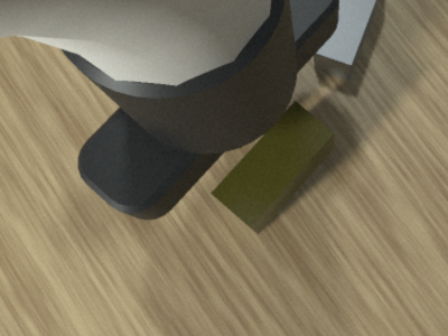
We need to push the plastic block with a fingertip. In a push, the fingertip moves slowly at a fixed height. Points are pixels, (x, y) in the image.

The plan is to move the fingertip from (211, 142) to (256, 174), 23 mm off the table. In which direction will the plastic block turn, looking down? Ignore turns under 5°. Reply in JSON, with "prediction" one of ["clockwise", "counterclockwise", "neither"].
{"prediction": "counterclockwise"}
